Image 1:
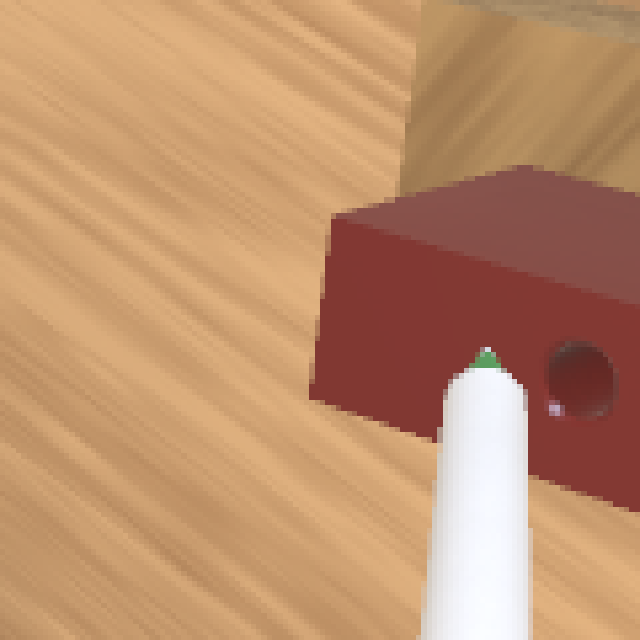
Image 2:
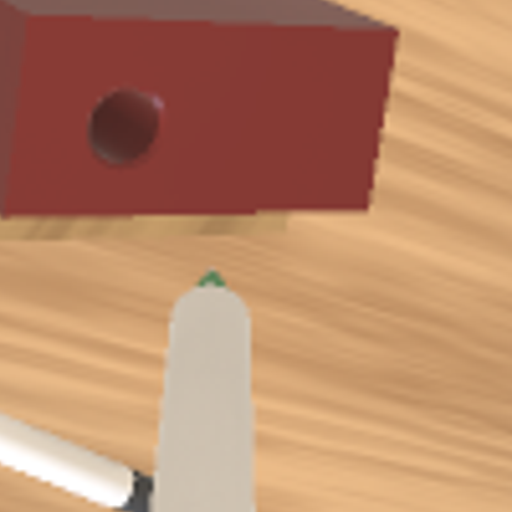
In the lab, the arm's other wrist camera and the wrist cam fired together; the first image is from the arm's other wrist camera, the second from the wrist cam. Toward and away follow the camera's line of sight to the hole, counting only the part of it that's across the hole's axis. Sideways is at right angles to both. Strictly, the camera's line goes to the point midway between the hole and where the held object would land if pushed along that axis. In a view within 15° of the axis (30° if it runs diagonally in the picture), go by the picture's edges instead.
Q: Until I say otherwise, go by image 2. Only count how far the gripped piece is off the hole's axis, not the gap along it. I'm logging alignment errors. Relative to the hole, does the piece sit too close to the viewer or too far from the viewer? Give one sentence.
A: It sits too far from the viewer.
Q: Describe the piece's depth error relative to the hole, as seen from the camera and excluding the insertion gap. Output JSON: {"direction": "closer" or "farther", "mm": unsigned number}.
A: {"direction": "farther", "mm": 6}
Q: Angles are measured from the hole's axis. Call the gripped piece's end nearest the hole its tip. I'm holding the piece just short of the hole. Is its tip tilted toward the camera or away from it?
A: Away from the camera.
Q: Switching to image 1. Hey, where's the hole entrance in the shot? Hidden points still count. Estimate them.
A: (578, 382)
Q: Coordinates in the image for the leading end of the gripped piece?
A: (487, 350)
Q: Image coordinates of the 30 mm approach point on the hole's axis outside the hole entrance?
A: (479, 433)
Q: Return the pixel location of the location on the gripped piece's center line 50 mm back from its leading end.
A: (481, 501)
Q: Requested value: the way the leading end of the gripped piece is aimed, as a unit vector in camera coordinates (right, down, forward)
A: [0.01, -0.25, 0.97]
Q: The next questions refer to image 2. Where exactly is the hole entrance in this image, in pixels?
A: (126, 127)
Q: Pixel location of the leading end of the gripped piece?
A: (212, 270)
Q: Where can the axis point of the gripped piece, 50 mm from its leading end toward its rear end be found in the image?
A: (206, 412)
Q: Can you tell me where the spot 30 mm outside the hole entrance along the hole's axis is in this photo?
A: (220, 187)
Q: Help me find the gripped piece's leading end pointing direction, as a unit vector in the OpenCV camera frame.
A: [0.01, -0.25, 0.97]
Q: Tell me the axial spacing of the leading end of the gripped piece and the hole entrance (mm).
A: 30 mm
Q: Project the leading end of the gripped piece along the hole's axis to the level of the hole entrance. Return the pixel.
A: (119, 202)
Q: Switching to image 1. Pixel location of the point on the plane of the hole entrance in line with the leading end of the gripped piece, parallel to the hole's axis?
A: (588, 306)
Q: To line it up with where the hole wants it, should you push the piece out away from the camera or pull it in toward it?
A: Push out
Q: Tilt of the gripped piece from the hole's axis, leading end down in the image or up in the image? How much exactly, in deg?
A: Up, 17.7°
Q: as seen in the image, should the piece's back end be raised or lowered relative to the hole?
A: it should be raised.
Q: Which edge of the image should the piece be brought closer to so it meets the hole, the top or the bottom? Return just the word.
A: bottom
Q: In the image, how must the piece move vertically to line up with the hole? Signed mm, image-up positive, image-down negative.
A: -10 mm
